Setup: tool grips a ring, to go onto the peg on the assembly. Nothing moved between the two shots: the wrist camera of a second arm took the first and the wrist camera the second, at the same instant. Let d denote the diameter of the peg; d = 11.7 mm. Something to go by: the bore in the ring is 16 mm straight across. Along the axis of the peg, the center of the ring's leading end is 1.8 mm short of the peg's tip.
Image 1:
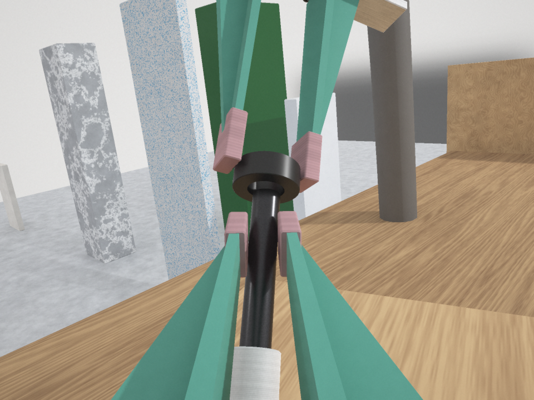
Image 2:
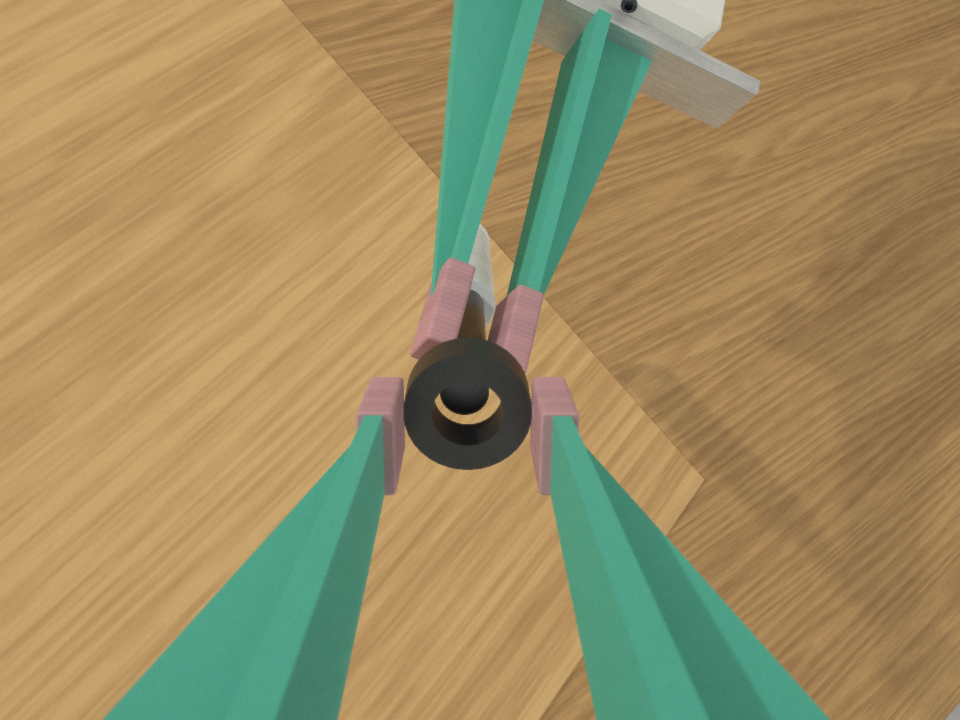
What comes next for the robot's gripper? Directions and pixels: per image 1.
It's lined up and straight, so slide it straight on.

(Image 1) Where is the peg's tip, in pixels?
[266, 194]

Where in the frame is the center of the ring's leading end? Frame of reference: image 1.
[265, 190]

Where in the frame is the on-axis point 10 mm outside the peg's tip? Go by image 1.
[268, 174]

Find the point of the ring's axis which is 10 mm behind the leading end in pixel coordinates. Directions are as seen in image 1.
[267, 169]

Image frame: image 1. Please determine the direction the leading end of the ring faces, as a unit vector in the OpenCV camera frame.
[-0.07, 0.90, -0.44]

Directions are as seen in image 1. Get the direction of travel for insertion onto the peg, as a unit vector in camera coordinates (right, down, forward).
[-0.07, 0.90, -0.44]

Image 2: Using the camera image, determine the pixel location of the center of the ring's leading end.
[467, 394]

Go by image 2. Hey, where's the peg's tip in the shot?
[464, 393]

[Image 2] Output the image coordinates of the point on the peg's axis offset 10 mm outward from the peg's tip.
[464, 412]

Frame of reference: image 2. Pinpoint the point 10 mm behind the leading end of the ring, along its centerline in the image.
[467, 413]

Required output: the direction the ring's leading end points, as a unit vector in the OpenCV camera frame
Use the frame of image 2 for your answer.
[-0.01, -0.39, 0.92]

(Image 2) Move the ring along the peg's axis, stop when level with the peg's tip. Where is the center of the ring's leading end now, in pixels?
[467, 390]

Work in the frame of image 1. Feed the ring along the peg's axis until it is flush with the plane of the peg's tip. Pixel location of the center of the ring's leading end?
[265, 193]
